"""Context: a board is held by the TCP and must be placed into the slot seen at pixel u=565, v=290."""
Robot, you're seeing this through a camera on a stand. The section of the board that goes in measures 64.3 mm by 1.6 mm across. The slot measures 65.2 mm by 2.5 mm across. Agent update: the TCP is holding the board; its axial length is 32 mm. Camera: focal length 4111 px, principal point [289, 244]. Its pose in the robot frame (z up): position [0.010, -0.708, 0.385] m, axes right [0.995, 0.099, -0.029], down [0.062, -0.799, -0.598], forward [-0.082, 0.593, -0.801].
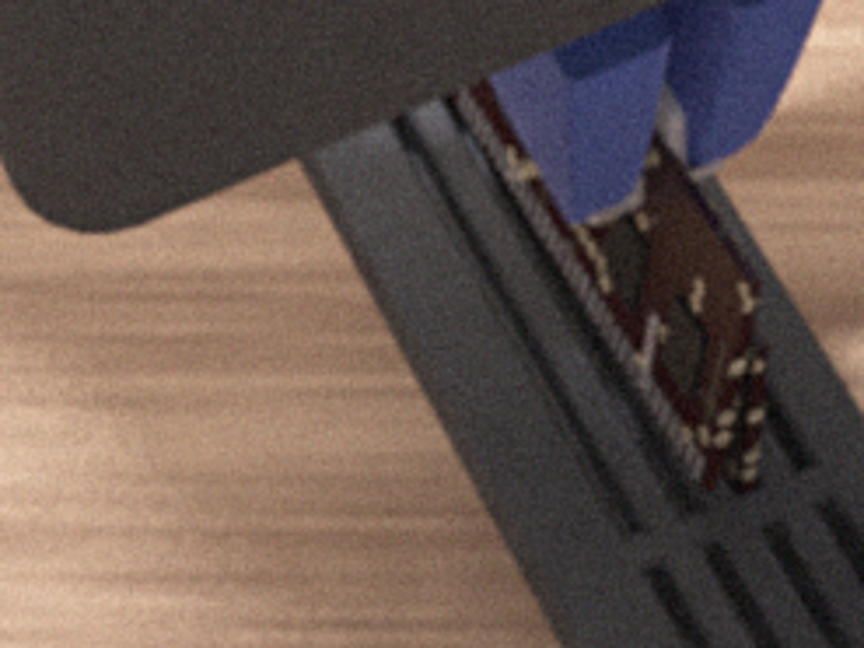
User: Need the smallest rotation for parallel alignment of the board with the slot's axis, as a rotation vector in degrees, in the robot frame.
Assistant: [8, -5, 0]
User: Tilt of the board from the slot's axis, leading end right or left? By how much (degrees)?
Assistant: left, 5.1°
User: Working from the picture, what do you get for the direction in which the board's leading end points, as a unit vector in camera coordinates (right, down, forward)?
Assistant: [-0.07, 0.70, 0.71]
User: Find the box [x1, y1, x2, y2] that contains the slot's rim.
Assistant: [438, 83, 702, 513]
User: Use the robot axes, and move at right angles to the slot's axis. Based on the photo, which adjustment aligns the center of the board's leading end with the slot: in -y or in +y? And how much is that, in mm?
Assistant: +y, 3 mm
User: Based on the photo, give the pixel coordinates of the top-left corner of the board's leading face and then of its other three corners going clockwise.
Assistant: [457, 106], [469, 103], [712, 481], [698, 485]
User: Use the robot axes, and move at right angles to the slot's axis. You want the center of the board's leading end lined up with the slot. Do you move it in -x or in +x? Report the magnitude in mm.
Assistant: -x, 2 mm
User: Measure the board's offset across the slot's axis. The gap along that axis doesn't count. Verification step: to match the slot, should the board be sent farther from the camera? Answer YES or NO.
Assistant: YES
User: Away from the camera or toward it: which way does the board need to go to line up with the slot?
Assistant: away
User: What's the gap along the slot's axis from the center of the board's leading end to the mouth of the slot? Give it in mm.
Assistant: 5 mm
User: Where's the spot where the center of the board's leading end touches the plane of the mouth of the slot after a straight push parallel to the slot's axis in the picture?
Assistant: [578, 311]
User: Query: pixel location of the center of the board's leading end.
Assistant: [579, 286]
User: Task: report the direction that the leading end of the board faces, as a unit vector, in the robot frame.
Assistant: [-0.09, -0.14, -0.99]
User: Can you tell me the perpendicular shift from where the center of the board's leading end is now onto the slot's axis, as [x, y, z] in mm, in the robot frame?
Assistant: [-1.7, 2.9, 0.0]
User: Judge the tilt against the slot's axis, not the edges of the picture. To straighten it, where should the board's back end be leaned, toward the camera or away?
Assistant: It should be leaned toward the camera.
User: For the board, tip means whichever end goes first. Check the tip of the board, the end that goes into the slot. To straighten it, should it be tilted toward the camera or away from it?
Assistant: Away from it
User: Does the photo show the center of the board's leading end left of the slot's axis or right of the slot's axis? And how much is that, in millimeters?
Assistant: right, 2 mm
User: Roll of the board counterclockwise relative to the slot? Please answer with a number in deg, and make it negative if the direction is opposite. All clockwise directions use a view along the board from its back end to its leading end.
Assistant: 0.0
